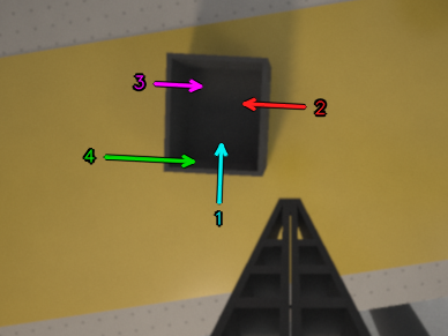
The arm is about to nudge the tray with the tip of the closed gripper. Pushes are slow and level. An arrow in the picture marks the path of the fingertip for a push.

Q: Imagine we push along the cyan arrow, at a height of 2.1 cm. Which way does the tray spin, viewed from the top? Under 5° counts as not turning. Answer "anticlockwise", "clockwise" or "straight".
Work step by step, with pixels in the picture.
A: The push goes from [219, 202] to [221, 145].
In the picture, it goes mostly up.
The center of mass is at [223, 115].
The push's line passes through the center of mass.
Pushing up, through the center of mass, slides it with almost no turn.
Answer: straight
